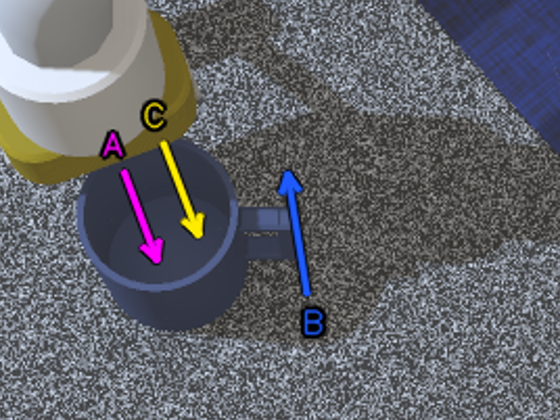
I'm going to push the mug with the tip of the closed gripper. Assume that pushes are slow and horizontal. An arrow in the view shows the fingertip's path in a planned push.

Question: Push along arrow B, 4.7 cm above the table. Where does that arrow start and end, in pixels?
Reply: From (307, 293) to (287, 174)

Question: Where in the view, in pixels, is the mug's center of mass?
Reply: (180, 241)

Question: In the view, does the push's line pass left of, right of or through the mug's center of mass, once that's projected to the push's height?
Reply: Right of it

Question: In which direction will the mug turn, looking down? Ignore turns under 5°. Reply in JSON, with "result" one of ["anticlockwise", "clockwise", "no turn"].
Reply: {"result": "anticlockwise"}
